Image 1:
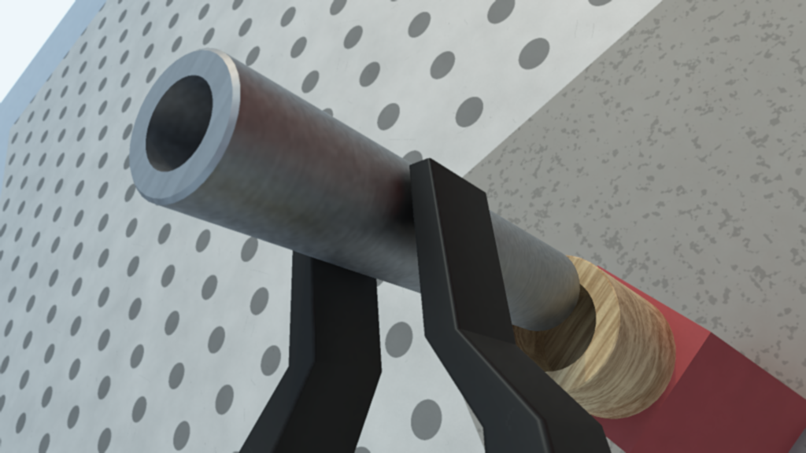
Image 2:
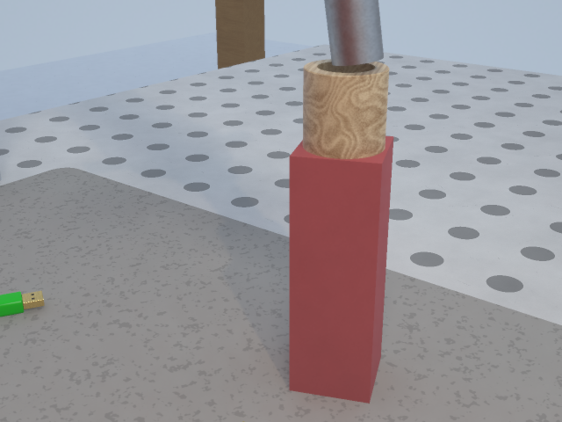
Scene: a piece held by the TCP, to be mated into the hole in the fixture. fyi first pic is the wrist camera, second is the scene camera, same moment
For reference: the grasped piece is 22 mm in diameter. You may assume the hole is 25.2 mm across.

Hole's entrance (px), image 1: (550, 322)
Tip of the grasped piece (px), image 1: (539, 288)
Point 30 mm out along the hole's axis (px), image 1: (484, 289)
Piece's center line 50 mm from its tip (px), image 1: (436, 241)
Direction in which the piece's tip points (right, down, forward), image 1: [0.57, 0.26, 0.78]
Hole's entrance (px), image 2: (346, 66)
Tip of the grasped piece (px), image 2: (357, 60)
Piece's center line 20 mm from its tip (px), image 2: (352, 12)
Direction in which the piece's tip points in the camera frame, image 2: [0.14, 0.94, 0.32]
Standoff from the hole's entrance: 4.0 mm
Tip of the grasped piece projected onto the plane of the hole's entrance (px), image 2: (357, 70)
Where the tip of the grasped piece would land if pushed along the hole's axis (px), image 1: (546, 292)

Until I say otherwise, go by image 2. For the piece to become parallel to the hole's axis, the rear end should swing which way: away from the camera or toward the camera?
Toward

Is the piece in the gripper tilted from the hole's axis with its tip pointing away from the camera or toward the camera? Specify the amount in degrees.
Toward, 3 degrees

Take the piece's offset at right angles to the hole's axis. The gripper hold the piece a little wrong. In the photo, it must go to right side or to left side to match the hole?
Left side

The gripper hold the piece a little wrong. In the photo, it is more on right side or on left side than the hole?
Right side

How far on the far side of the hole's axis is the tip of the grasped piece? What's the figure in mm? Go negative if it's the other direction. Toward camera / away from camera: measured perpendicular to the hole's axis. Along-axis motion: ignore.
-6.7

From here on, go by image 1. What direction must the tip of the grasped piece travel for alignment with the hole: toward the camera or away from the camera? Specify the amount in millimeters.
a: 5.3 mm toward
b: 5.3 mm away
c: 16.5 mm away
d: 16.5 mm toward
a

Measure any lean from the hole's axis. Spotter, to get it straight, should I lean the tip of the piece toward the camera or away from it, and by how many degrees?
Toward the camera, 8°

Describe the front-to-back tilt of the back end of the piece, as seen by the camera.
Leaning toward the camera
